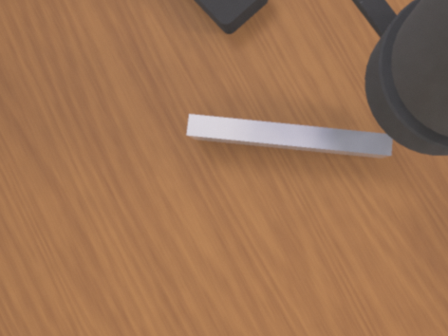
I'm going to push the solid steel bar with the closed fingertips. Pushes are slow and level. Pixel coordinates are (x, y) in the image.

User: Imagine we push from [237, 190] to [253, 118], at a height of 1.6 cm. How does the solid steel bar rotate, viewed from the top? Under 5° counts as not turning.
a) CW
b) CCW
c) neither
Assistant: a

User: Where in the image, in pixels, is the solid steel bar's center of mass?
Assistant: [289, 137]

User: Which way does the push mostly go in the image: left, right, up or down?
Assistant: up
